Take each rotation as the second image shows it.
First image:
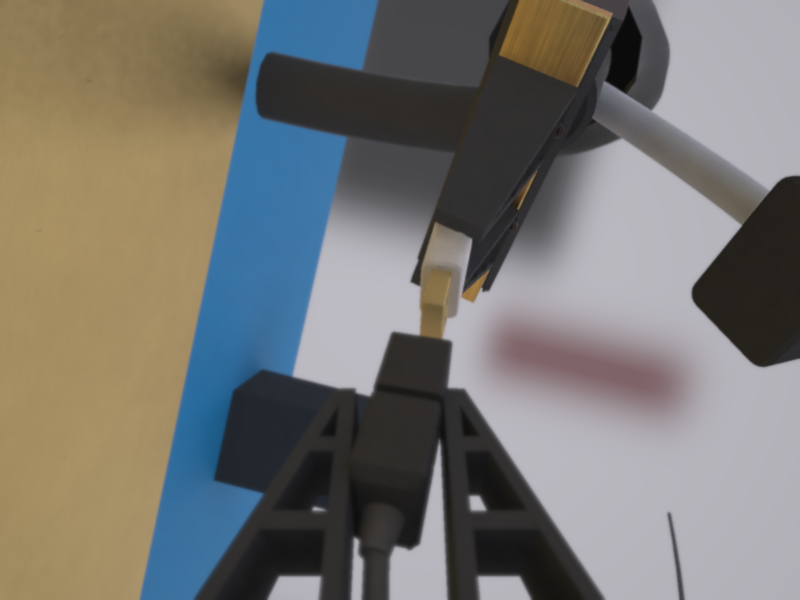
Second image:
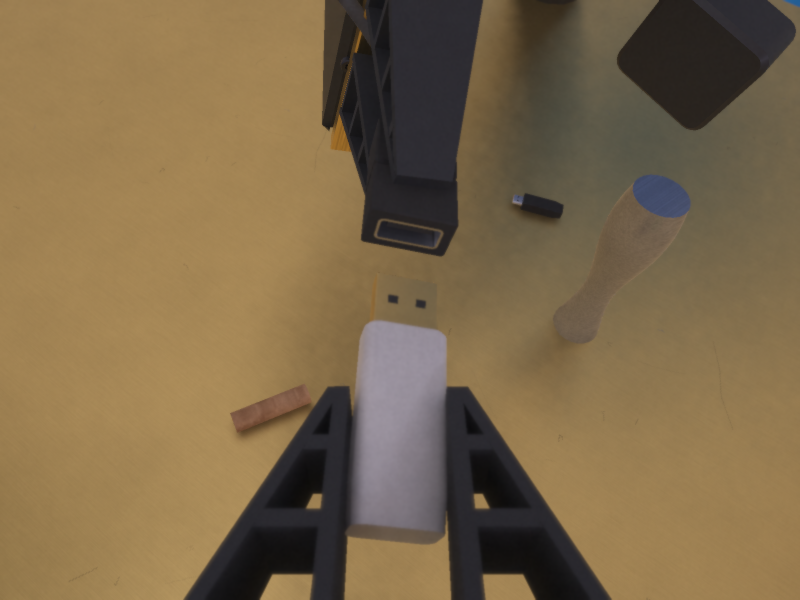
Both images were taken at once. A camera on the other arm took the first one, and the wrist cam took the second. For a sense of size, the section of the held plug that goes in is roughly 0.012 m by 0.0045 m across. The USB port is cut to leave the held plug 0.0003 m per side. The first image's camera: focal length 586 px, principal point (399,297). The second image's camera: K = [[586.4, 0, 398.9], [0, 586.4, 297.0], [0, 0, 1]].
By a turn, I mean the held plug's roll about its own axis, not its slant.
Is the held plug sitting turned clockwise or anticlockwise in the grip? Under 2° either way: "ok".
clockwise
